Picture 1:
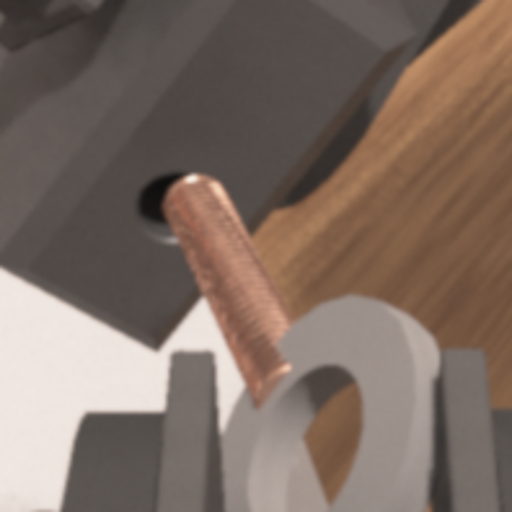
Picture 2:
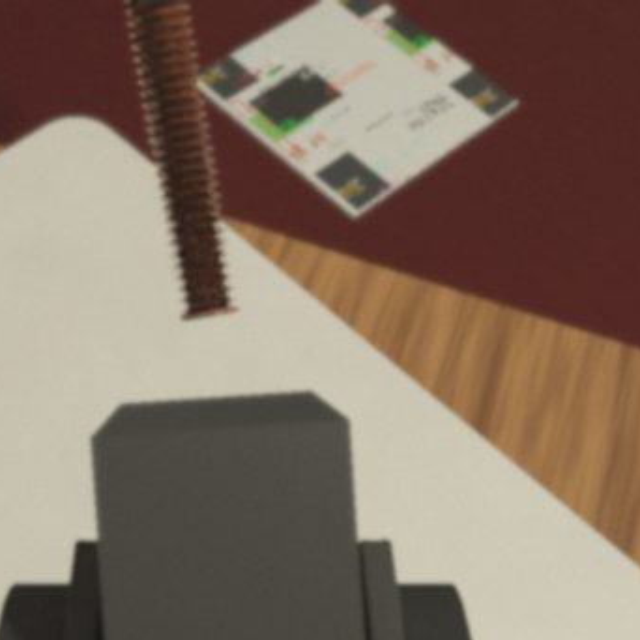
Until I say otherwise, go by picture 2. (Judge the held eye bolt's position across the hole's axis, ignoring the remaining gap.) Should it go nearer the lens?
No
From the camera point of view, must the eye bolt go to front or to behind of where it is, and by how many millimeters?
To behind, 3.0 mm
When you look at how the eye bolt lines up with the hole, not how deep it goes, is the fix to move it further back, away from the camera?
Yes
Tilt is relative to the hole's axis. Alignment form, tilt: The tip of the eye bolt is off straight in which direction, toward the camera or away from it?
The tip is off straight by 5° away from the camera.
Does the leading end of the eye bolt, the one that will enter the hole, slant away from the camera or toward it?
away
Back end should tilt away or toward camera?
away
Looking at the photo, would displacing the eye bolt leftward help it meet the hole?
Yes
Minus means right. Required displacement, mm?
1.5 mm
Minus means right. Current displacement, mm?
-1.5 mm
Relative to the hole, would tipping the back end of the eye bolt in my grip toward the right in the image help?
Yes
